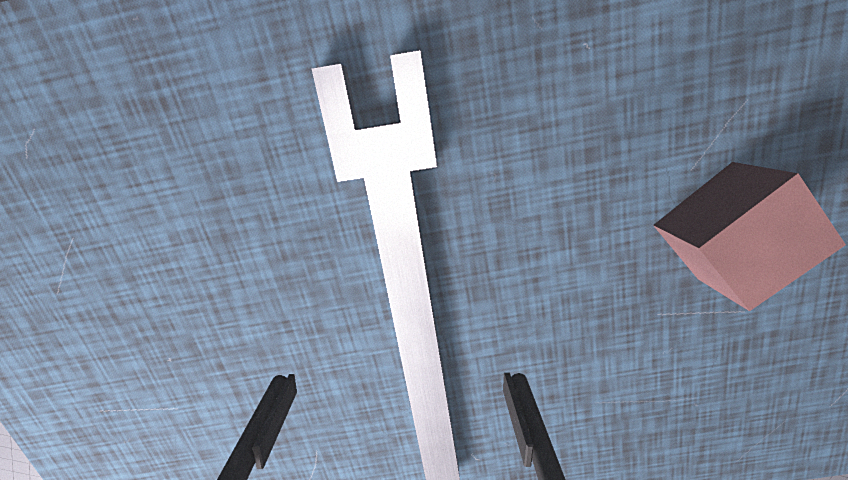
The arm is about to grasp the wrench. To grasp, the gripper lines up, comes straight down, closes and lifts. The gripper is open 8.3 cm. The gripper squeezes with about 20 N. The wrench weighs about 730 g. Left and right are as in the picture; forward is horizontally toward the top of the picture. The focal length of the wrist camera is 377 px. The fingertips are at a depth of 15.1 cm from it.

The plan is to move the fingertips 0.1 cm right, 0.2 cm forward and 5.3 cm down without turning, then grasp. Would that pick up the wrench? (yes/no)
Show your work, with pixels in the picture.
Open fingertips: [329, 311] and [485, 310]
Their height above the table: 2.4 cm
Way in: clear.
Between the pads: nothing. They close 1.1 cm short of it.
Answer: no

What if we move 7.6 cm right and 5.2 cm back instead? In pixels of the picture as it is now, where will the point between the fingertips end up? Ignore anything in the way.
[572, 476]

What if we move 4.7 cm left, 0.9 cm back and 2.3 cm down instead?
[301, 363]

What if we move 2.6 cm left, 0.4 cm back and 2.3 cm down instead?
[347, 354]

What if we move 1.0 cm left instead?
[374, 381]
